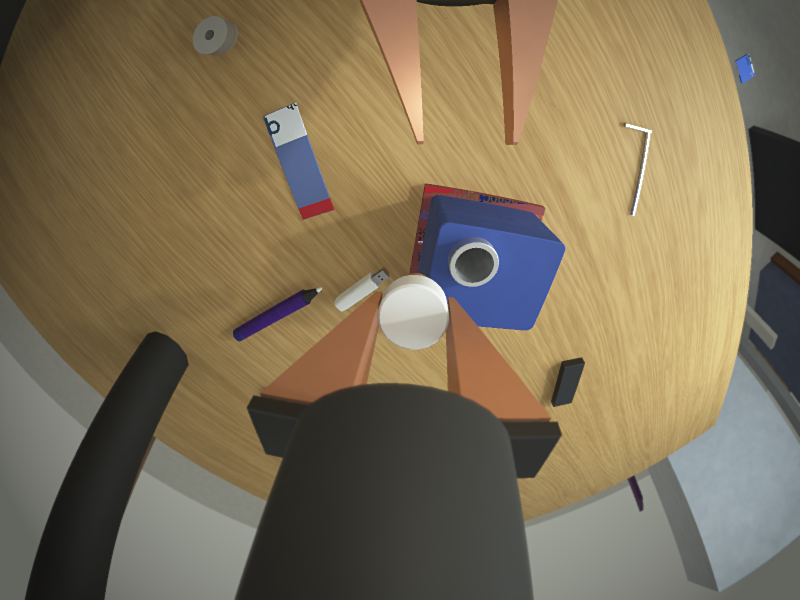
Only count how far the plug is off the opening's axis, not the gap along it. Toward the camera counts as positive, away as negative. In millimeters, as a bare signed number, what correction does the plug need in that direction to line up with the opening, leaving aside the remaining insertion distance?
1.3

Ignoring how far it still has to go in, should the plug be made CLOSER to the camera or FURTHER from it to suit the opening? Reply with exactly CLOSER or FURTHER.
CLOSER

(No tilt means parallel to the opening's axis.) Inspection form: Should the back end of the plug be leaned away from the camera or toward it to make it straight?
The back end should be leaned 15° away from the camera.

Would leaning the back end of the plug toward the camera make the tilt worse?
Yes

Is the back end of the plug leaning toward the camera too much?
Yes

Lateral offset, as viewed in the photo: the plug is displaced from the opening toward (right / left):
Left
